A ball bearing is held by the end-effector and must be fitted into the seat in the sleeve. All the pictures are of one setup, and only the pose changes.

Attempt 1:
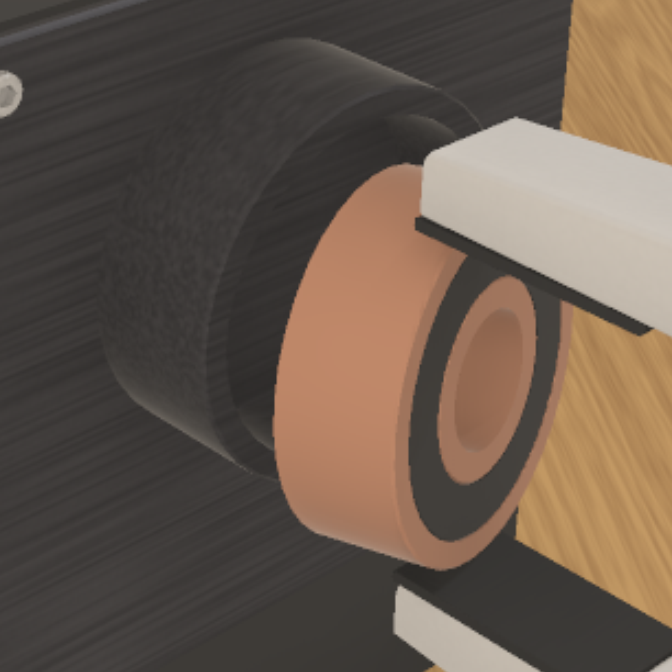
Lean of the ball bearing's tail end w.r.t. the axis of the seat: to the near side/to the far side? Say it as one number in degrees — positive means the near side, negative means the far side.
-9
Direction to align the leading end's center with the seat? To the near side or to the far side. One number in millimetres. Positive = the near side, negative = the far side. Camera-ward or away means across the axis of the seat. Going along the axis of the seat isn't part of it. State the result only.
-7.4
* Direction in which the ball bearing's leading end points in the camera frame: [-0.84, -0.20, 0.50]

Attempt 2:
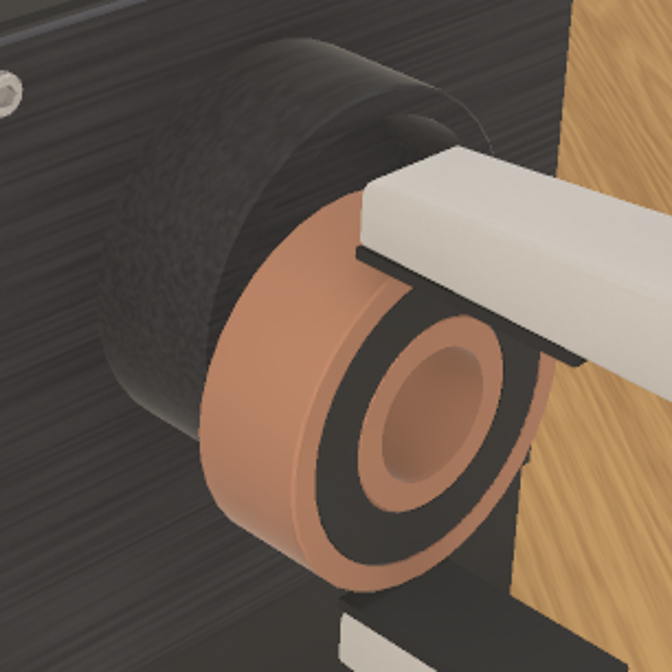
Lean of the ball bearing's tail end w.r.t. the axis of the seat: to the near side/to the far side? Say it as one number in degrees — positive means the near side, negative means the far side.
0
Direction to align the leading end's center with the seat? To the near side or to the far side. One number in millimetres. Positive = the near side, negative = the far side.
-8.0
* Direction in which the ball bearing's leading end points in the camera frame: [-0.69, -0.35, 0.64]
